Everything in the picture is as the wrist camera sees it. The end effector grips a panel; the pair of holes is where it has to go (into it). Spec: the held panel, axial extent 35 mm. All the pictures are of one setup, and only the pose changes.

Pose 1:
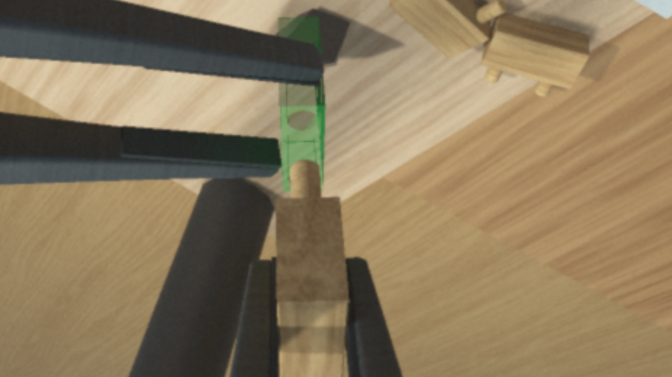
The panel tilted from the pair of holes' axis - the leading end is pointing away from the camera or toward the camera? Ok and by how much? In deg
0°
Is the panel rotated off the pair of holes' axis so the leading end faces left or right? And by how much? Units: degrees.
0°
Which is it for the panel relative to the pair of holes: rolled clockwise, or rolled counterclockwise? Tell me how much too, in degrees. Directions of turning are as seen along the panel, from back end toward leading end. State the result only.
0°
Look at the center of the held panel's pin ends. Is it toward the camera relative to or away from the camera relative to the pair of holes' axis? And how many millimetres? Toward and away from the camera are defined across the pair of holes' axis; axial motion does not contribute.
0.0 mm
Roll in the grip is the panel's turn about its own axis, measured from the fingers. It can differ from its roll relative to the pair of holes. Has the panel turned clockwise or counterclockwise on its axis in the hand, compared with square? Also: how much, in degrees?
0°
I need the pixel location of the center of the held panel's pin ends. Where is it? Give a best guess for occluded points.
(304, 196)
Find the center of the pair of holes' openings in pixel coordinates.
(302, 151)
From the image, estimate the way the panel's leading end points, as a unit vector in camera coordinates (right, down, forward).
[-0.02, -0.67, 0.74]

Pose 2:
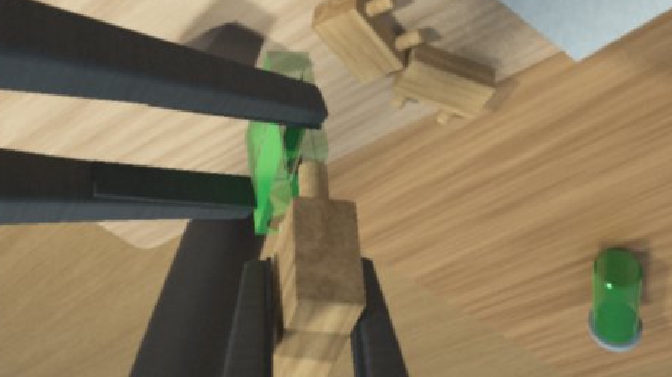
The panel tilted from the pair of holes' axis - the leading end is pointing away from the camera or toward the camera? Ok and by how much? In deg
Away, 2°
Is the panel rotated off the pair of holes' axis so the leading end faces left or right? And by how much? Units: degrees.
Right, 6°
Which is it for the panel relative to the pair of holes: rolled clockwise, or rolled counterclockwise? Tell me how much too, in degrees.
0°
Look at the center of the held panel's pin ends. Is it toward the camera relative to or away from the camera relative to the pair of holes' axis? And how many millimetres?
Away, 0.7 mm
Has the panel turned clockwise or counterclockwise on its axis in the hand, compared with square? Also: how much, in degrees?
Clockwise, 12°
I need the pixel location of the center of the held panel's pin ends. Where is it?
(301, 196)
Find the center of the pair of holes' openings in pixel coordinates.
(290, 195)
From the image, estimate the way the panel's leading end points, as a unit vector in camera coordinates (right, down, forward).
[-0.02, -0.67, 0.74]

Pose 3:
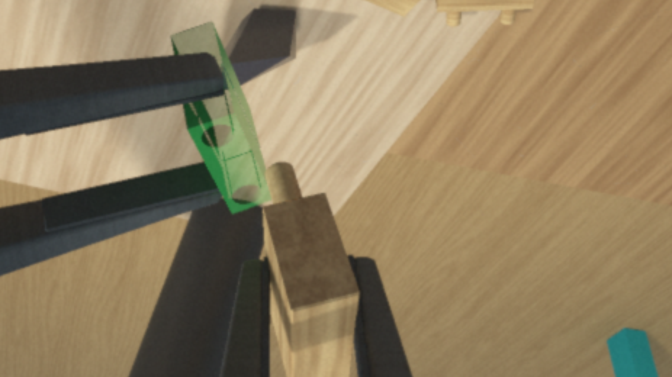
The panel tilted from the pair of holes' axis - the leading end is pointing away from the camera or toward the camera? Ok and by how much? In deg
Toward, 2°
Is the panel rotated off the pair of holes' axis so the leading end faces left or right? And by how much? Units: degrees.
Left, 1°
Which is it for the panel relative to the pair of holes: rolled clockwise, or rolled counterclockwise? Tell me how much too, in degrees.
Clockwise, 13°
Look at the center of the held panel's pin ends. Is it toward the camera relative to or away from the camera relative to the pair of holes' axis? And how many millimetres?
Away, 11.1 mm
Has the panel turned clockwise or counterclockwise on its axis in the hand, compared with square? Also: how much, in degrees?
0°
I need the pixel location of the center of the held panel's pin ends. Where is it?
(279, 198)
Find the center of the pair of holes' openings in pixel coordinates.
(233, 166)
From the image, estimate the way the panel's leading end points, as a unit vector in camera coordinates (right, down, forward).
[-0.25, -0.66, 0.71]
